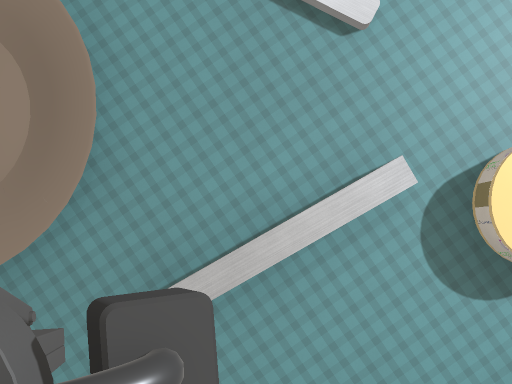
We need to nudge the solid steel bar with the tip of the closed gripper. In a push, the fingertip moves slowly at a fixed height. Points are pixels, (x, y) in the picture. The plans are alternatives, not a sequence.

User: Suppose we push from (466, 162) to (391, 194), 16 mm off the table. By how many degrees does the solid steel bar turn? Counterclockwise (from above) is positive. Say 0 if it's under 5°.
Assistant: 0

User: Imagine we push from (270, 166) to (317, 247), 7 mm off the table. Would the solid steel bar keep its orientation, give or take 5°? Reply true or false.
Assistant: false

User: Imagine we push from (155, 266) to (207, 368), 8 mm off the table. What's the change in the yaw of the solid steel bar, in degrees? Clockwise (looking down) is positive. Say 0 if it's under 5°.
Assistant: -31
